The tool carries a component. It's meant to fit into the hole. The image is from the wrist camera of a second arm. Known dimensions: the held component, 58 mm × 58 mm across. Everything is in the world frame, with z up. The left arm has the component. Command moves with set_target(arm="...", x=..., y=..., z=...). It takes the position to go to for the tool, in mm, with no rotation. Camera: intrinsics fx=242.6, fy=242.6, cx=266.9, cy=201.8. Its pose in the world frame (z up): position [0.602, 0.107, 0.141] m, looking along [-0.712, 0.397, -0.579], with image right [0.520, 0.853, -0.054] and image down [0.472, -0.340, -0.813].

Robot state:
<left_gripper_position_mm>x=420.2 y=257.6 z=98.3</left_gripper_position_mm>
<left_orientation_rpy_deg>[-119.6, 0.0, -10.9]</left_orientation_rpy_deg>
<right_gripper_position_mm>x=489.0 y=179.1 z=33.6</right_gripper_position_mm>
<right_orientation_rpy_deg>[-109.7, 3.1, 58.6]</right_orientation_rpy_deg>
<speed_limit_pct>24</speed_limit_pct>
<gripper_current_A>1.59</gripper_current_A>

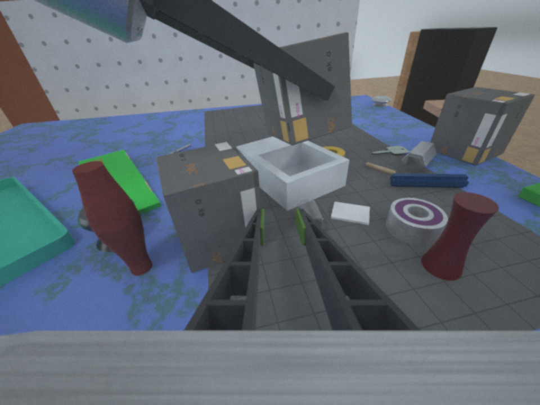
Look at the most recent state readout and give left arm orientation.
[-119.6, 0.0, -10.9]
